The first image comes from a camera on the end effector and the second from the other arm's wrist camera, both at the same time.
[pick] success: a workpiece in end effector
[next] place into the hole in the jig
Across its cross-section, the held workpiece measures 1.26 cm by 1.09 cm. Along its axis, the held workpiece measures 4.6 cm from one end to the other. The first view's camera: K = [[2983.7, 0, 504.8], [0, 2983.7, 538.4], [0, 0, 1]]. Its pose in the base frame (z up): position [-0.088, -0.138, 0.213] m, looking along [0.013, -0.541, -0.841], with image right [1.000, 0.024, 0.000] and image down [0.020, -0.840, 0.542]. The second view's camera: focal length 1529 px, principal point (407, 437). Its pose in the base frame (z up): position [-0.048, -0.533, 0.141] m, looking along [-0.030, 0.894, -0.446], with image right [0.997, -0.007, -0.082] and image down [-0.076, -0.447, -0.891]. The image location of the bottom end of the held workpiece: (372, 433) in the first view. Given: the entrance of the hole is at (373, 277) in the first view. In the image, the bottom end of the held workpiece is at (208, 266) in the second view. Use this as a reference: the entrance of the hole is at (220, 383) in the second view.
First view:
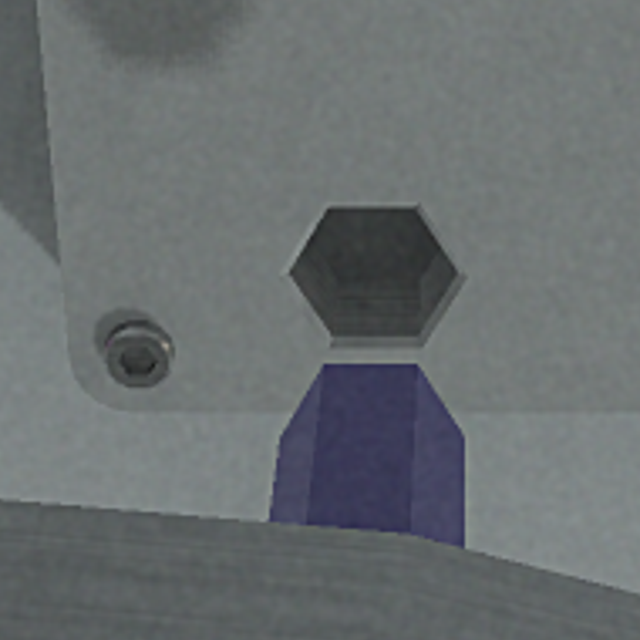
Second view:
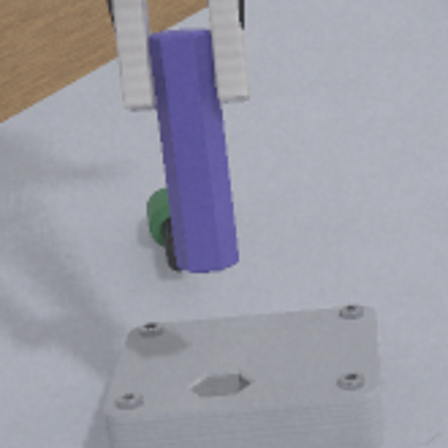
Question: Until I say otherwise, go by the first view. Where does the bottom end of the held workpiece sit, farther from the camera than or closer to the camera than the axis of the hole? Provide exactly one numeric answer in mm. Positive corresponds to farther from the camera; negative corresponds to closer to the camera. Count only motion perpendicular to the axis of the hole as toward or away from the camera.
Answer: -1.3
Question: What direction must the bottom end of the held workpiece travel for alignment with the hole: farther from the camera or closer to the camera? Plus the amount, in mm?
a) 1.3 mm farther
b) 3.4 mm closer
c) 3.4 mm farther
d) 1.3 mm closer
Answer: a
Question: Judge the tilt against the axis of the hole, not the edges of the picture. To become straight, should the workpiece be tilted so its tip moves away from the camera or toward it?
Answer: It should be tilted so its tip moves toward the camera.
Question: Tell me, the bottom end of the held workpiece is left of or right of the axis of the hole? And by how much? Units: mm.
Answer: right, 0.8 mm
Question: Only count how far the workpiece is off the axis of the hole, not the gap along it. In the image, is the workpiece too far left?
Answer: No
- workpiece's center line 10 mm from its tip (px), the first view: (368, 497)
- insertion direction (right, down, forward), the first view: [0.00, -0.54, 0.84]
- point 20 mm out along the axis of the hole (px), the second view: (207, 292)
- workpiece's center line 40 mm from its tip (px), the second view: (183, 62)
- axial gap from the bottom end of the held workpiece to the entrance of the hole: 25.1 mm
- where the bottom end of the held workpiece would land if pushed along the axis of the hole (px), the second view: (225, 380)
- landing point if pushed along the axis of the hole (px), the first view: (385, 262)
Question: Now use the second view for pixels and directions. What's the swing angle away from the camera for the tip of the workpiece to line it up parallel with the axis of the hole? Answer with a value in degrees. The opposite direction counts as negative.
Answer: 6
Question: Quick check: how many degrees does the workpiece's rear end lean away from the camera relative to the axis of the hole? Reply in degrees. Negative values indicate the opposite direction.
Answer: 6
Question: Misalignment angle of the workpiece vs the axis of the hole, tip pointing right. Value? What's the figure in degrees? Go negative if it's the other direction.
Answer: -1
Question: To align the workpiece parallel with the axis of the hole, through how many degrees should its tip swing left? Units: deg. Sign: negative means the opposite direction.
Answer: -1
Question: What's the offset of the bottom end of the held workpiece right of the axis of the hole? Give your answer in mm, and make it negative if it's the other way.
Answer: 1.1
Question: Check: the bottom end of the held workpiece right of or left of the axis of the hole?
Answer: right
